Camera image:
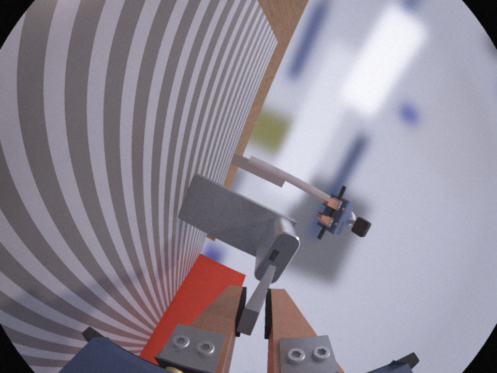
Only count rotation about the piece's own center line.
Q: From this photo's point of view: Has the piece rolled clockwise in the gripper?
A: yes
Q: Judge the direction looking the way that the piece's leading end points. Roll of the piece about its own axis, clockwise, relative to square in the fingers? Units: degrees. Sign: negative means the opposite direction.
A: 11
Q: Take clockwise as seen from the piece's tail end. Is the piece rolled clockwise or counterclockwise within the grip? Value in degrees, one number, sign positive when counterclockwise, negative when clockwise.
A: -11
